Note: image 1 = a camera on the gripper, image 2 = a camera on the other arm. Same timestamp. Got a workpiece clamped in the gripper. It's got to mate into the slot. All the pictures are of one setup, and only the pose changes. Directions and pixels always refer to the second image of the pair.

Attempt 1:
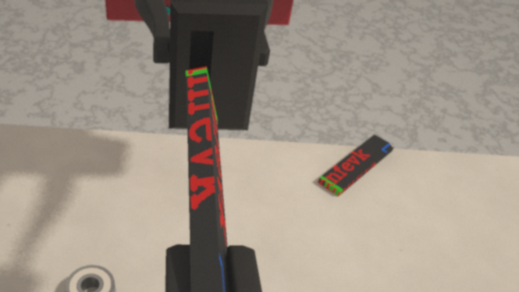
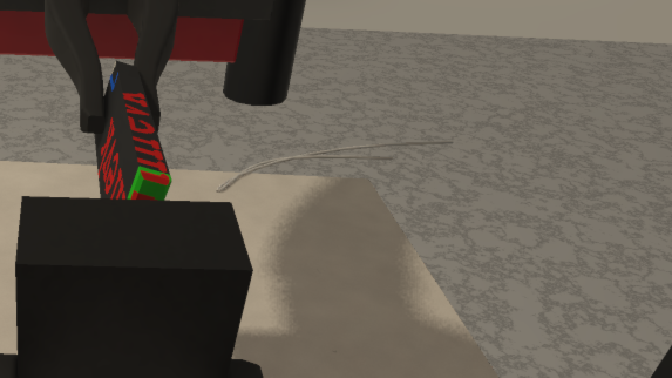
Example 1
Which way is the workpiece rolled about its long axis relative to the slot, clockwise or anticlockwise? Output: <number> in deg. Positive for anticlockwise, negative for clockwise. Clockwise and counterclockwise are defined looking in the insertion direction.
+14

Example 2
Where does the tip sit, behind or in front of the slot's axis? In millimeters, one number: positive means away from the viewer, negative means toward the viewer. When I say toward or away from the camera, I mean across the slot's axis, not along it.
+0.6

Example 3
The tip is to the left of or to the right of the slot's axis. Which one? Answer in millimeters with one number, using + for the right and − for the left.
+0.1

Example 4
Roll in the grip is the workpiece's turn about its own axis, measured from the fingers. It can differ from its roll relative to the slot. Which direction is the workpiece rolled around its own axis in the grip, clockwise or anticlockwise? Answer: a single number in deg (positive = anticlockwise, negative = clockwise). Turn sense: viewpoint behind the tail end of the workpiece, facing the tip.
+14
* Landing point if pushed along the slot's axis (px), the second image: x=147, y=291

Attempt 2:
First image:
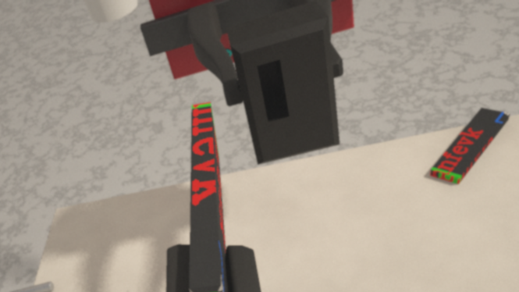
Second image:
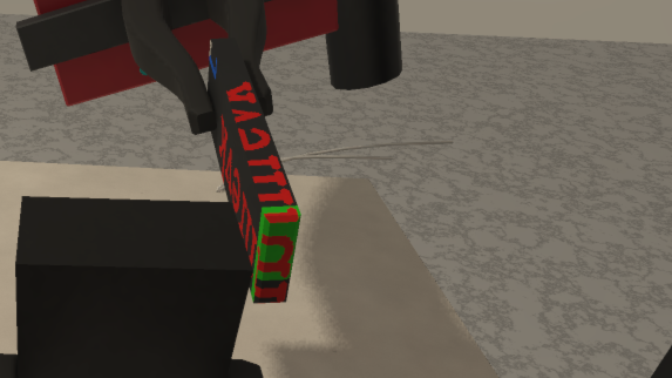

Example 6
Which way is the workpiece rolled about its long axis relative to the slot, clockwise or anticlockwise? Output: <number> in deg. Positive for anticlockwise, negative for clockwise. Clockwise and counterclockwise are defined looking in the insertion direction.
-6

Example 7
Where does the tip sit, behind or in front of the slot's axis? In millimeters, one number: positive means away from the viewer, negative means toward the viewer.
+9.3

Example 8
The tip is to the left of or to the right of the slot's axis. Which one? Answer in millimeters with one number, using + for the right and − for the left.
+21.4

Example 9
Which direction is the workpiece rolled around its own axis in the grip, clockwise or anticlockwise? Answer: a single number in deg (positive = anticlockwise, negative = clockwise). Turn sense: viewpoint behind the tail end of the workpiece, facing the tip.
+12
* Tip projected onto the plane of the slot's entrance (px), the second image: x=289, y=299

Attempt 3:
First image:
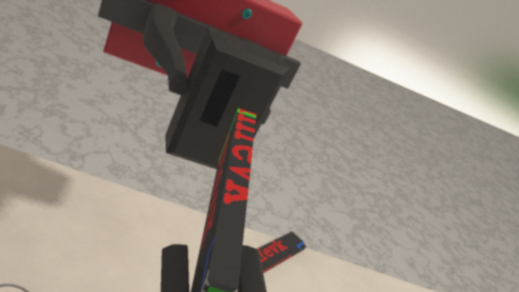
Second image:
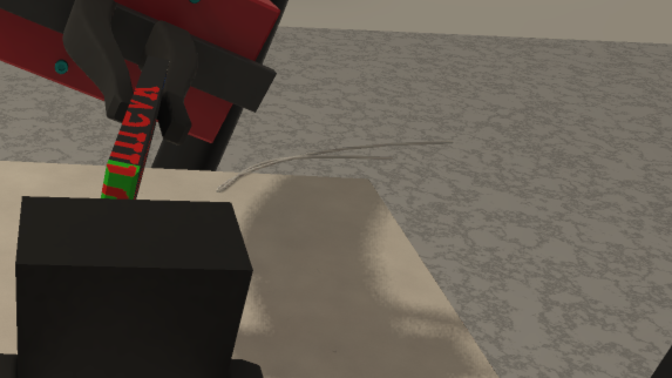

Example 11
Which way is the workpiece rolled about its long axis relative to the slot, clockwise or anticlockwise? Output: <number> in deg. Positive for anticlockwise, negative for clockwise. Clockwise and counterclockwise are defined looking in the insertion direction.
+6

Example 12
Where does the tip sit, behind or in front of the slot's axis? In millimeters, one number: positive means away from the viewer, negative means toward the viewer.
+1.2

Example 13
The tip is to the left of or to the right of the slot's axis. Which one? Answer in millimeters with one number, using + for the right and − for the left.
-4.4

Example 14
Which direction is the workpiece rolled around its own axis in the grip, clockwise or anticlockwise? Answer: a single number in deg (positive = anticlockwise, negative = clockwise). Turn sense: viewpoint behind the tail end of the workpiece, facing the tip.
-14
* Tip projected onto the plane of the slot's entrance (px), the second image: x=119, y=297

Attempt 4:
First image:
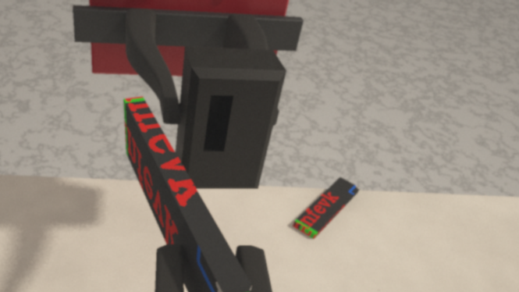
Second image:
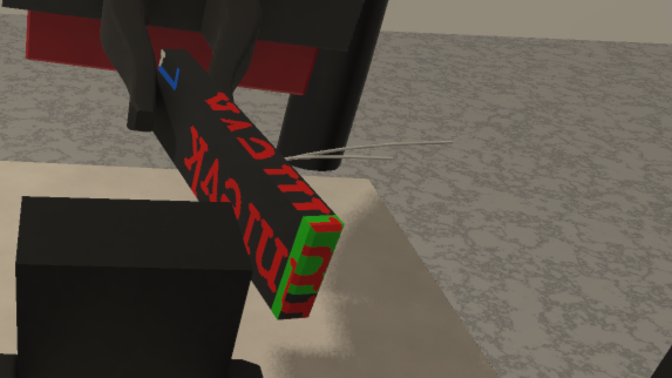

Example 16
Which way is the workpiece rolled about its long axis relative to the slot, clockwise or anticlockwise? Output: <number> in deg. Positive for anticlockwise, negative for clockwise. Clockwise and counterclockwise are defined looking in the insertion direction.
+3

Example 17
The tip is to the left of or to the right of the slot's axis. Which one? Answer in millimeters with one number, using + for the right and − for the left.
+25.4

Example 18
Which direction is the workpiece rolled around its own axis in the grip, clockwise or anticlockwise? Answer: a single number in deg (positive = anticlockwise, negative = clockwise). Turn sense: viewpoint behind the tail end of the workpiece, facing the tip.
0
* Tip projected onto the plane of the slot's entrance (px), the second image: x=316, y=288
